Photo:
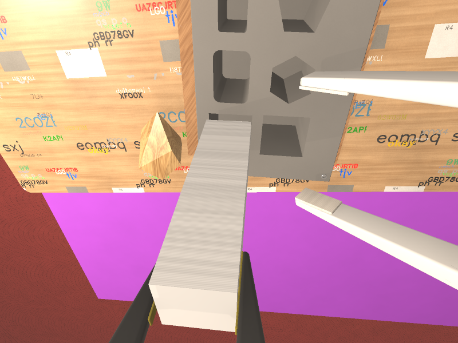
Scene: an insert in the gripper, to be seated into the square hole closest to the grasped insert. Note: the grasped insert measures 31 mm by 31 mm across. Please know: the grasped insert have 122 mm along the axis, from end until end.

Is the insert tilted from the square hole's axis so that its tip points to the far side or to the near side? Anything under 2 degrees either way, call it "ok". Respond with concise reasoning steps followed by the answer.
Tip at (228, 140)
50 mm back along its center line: (219, 185)
If it were straight, that would be at (220, 182)
The difference has a component of 3.2 px to the far side
At about 1.35 px/mm, that's 3.2 / 1.35 = 2.4 mm
Its back end leans asin(2.4 / 50) = 3° that way, so its tip points to the near side
Final answer: near side
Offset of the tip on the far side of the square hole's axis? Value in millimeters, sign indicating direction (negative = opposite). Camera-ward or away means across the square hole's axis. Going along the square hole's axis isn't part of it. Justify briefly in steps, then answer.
Tip at (228, 140), square hole at (230, 133)
Gap along the axis ≈ 9.6 mm
Pushed straight in, it lands at (230, 133)
Its miss has a component of 0.1 px to the near side
Scale that way ≈ 1.19 px/mm
Offset = 0.1 / 1.19 = 0.1 mm
Final answer: -0.1
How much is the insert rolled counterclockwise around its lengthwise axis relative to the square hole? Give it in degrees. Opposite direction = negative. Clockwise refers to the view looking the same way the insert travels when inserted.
1
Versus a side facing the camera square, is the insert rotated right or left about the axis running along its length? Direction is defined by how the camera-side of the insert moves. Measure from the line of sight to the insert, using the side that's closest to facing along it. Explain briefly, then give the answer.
Across its tip, its midline runs from (207, 138) to (250, 141)
Square to the camera, that would run from (207, 135) to (250, 144)
So it's rolled about 10° left
Final answer: left
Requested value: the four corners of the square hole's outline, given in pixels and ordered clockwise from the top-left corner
(208, 113), (252, 115), (249, 152), (209, 150)
